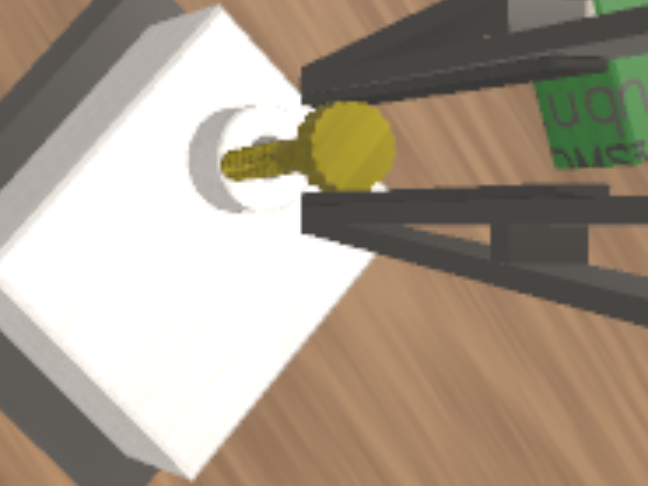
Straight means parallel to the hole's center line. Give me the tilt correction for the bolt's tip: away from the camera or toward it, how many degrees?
Toward the camera, 2°
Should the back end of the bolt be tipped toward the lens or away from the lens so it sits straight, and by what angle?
Away from the lens, 2°
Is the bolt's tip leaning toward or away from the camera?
It's leaning away from the camera.
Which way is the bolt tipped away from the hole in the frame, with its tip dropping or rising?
dropping
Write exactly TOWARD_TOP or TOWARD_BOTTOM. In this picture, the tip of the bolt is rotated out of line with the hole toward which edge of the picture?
TOWARD_BOTTOM
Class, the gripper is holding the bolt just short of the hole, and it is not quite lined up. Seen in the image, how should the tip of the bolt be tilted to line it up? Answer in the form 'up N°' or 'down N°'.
up 2°
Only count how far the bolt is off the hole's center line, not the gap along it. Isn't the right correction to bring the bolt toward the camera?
No
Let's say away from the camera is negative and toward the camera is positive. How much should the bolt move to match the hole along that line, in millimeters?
-4.9 mm
